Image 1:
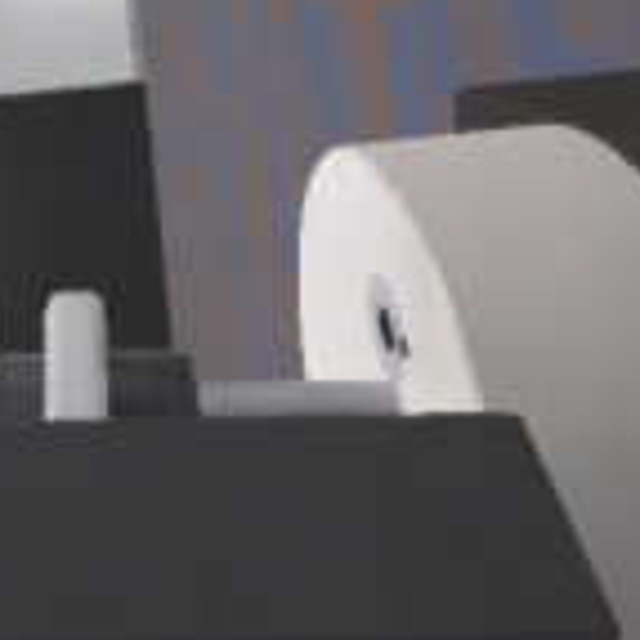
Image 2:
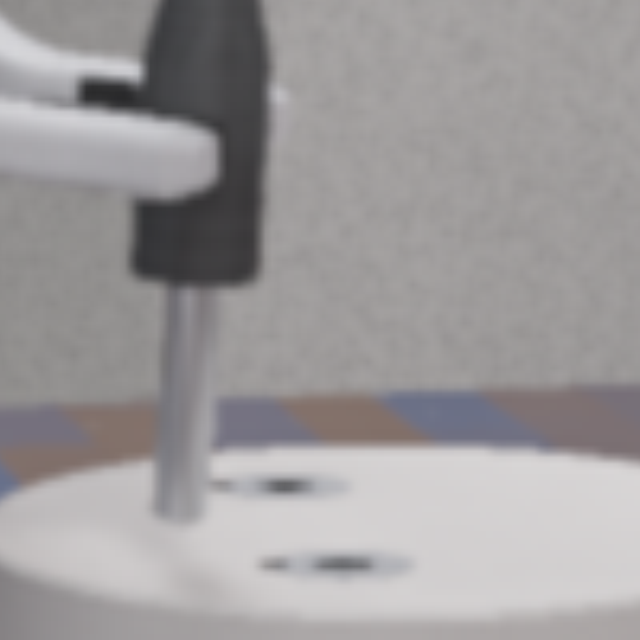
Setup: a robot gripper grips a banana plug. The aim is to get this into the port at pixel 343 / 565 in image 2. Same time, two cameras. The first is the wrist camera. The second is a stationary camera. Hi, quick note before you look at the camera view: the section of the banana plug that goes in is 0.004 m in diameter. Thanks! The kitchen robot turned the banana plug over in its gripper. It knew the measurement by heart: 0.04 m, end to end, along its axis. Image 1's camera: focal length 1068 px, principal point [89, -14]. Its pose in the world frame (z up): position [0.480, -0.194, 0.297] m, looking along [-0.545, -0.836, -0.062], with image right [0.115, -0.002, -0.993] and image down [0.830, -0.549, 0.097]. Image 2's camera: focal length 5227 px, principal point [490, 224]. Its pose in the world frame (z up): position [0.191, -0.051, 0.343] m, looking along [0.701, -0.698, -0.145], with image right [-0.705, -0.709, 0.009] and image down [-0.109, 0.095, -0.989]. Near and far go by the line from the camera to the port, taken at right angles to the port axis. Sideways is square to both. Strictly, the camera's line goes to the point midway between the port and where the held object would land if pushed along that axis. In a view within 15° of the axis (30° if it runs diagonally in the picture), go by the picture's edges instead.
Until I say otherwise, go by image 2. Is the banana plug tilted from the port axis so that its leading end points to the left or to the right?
left
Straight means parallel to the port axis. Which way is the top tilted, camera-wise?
Toward the camera.
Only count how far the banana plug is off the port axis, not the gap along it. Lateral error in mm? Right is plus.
-12 mm
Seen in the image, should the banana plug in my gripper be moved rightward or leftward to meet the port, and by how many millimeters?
Rightward, 12 mm
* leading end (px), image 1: [399, 404]
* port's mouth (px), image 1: [386, 328]
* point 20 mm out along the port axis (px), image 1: [182, 353]
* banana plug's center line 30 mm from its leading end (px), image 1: [50, 410]
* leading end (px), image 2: [179, 521]
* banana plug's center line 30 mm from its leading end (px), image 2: [204, 105]
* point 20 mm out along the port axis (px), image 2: [344, 285]
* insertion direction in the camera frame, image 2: [-0.01, 0.99, 0.14]
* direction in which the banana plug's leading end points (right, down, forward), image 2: [-0.07, 0.97, 0.22]
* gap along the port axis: 3 mm
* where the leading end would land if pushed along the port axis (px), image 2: [179, 562]
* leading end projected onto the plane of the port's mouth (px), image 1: [433, 400]
